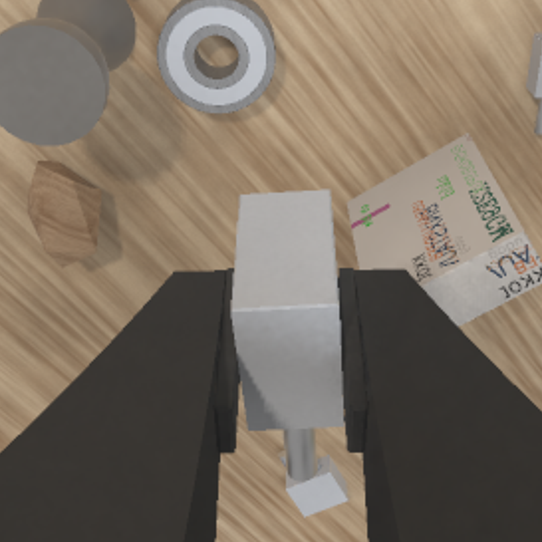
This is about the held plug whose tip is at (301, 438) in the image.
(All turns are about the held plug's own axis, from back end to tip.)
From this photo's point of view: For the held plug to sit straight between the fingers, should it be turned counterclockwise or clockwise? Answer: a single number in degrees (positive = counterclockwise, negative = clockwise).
0

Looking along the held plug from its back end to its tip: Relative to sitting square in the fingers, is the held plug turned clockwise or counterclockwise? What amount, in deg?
0°
